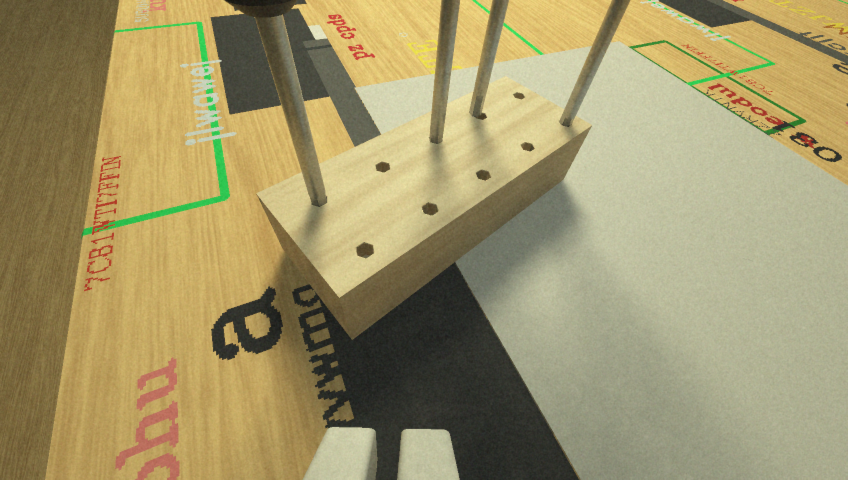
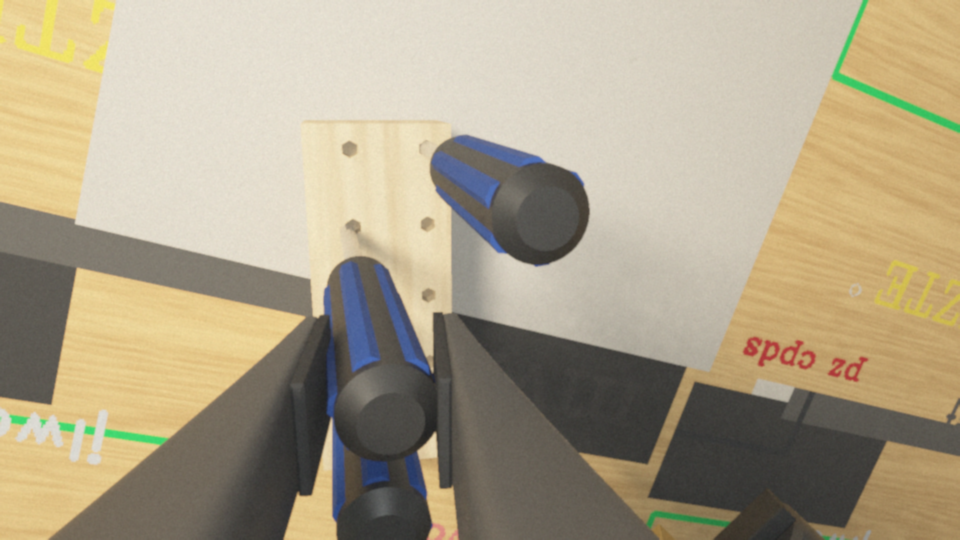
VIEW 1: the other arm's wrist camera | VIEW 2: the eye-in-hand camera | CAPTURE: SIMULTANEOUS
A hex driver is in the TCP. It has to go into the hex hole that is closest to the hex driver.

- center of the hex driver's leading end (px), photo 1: (475, 114)
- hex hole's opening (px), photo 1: (480, 115)
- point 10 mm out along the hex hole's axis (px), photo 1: (485, 94)
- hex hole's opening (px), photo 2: (353, 227)
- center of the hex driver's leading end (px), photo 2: (347, 231)
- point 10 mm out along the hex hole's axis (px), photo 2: (354, 233)
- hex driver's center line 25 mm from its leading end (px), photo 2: (351, 248)
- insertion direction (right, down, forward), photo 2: [-0.22, -0.27, 0.94]
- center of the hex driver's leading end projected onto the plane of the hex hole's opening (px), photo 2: (347, 231)
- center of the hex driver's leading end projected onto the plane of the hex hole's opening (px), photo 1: (474, 114)

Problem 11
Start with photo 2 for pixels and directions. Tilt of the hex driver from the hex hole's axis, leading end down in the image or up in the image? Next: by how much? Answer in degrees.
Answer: 0 degrees

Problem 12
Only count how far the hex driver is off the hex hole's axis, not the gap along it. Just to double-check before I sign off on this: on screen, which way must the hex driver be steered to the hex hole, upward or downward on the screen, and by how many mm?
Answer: Upward, 1 mm

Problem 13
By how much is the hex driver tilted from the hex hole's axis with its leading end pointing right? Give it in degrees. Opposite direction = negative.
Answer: -1

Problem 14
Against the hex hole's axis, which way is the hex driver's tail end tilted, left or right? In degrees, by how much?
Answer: 1 degree right

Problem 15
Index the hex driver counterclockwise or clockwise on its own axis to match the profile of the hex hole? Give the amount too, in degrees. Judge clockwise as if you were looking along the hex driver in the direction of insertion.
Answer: 14 degrees clockwise

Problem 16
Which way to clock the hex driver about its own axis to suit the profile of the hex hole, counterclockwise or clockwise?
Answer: clockwise
